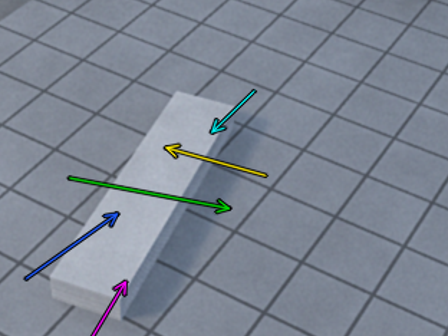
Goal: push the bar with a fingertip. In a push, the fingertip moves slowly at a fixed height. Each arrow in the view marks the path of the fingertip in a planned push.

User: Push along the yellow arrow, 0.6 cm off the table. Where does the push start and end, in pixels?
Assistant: From (265, 175) to (166, 147)

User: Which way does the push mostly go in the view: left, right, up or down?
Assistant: left

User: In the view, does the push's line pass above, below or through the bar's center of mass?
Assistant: Above it

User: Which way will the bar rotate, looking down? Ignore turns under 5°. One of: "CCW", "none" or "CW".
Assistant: CCW
